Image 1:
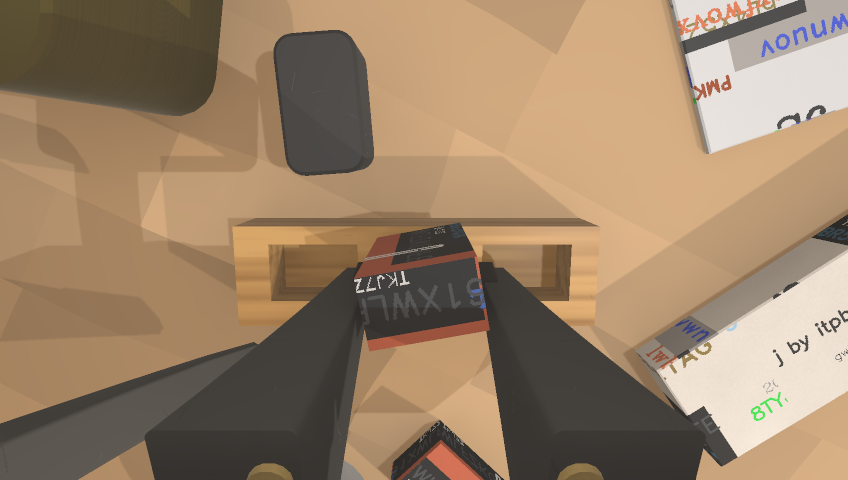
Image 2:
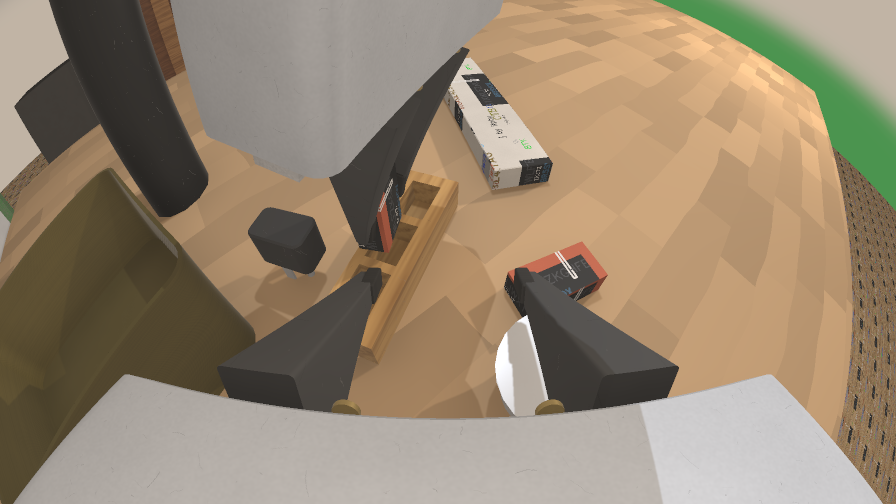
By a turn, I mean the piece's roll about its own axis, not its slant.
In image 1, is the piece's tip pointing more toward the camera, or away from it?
away
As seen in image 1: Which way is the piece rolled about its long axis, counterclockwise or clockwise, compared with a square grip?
counterclockwise
